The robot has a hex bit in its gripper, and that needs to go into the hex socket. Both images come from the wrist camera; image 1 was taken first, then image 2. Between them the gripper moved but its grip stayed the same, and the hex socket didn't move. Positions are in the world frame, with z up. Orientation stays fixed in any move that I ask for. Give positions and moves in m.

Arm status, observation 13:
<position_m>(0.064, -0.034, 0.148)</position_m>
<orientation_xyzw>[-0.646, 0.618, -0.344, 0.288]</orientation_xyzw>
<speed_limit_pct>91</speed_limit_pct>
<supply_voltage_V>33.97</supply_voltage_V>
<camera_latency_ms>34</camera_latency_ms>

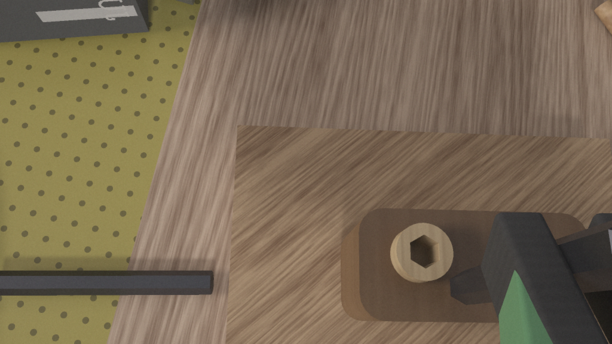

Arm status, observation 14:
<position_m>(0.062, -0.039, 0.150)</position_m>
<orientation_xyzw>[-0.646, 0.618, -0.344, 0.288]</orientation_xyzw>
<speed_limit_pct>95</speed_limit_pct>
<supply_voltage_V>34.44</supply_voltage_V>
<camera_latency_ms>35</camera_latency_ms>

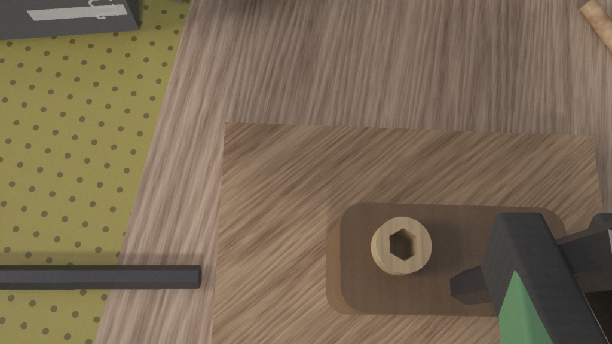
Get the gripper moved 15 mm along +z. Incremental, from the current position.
(0.000, 0.000, 0.015)
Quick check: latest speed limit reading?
95%
